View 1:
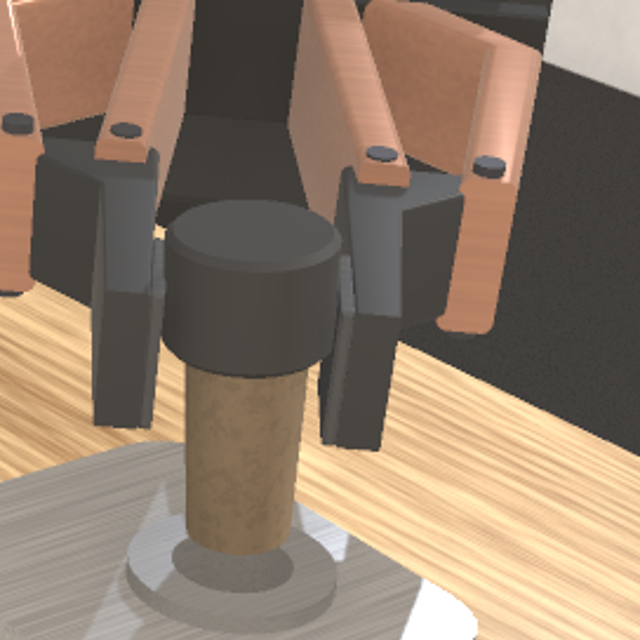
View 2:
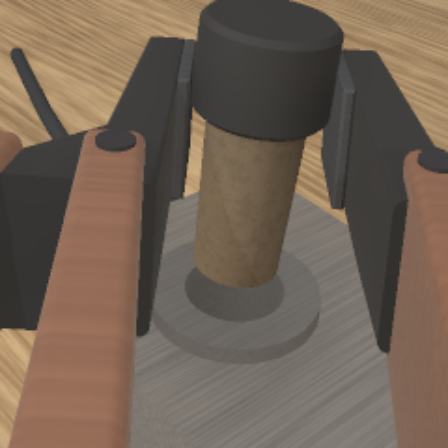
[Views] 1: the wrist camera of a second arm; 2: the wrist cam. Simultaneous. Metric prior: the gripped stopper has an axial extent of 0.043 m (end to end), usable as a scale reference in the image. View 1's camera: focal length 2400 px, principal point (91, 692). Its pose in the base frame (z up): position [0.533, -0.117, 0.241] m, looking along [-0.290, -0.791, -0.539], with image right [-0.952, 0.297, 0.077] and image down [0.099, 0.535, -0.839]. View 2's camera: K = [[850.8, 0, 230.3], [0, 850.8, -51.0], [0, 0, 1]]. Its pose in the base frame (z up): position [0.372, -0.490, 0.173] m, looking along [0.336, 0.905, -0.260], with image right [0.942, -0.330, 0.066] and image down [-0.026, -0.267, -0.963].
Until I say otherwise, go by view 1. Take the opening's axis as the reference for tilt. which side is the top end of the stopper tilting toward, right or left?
left
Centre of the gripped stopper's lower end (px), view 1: (238, 529)
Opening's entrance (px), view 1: (232, 561)
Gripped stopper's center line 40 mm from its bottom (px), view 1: (252, 249)
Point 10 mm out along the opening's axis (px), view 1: (240, 496)
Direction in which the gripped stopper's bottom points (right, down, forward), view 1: [-0.01, 0.84, 0.55]
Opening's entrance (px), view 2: (234, 287)
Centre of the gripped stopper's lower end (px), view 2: (235, 260)
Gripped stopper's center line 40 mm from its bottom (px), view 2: (270, 33)
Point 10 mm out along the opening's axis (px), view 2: (238, 234)
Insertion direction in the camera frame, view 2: [-0.07, 0.96, 0.26]
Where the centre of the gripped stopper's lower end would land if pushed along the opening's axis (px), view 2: (233, 287)
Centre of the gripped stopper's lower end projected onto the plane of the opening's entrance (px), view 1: (234, 562)
